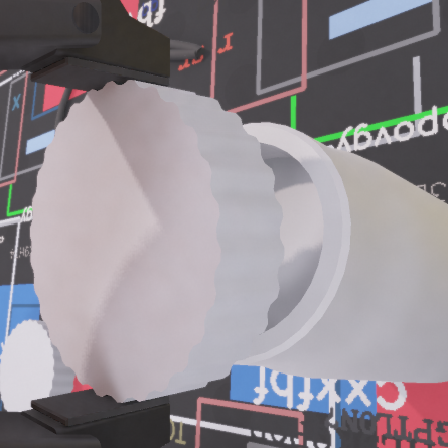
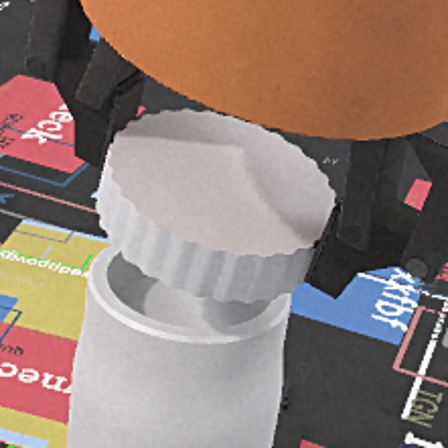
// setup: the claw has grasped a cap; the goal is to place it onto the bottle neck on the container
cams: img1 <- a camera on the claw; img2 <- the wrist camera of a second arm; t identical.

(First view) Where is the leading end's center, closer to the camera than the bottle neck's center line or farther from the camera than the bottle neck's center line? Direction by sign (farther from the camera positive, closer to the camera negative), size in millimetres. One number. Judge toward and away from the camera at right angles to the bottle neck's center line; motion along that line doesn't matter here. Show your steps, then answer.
The first view: leading end at (163, 239), bottle neck at (230, 239)
The second view: leading end at (208, 223), bottle neck at (190, 280)
Let g be the gap along the axis, d the offset away from the first view's camera, and s the offset downward in the first view
s ≈ 3.5 mm
In the first view it looks 11.7 mm out along the axis: 0.63 g + 0.77 d - 0.02 s = 11.7
In the second view it looks 13.7 mm out along the axis: 0.85 g - 0.44 d - 0.29 s = 13.7
Solving: g = 17.7 mm, d = 0.8 mm
Final answer: +0.8

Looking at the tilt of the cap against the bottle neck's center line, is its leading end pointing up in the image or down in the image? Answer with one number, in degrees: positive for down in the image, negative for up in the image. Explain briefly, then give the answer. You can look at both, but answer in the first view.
Leading end at (163, 239)
10 mm back along its center line: (119, 240)
If it were straight, that would be at (123, 229)
The difference has a component of 11.2 px down in the image
At about 5.75 px/mm, that's 11.2 / 5.75 = 1.9 mm
Its rear end leans asin(1.9 / 10) = 11° that way, so its leading end points up in the image
Final answer: -11

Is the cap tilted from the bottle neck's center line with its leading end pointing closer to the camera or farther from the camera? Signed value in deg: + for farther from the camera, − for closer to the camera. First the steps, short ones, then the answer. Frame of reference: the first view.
Leading end at (163, 239)
10 mm back along its center line: (119, 240)
If it were straight, that would be at (123, 229)
The difference has a component of 1.3 px farther from the camera
At about 3.71 px/mm, that's 1.3 / 3.71 = 0.4 mm
Its rear end leans asin(0.4 / 10) = 2° that way, so its leading end points closer to the camera
Final answer: -2
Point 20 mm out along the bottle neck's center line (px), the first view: (161, 219)
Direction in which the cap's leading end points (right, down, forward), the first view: [0.81, 0.00, 0.59]
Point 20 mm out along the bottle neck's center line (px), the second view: (199, 207)
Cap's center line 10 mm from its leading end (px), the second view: (219, 189)
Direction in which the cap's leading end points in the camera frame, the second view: [-0.22, 0.77, 0.60]
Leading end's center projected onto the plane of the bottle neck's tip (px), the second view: (200, 287)
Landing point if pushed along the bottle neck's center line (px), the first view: (223, 255)
